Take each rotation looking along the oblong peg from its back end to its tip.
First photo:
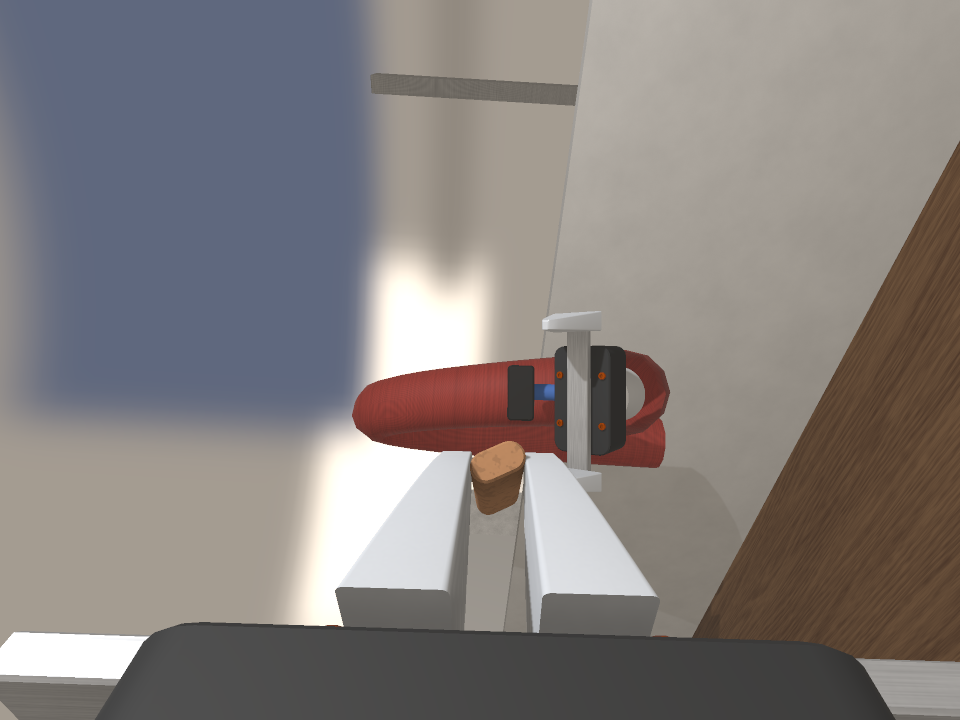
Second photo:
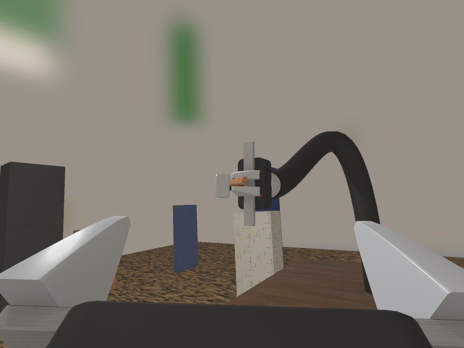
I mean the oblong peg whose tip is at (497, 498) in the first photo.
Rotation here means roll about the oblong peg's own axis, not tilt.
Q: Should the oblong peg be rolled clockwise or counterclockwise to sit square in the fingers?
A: Clockwise

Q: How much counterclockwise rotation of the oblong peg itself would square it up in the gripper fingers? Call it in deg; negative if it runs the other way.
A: -25.4
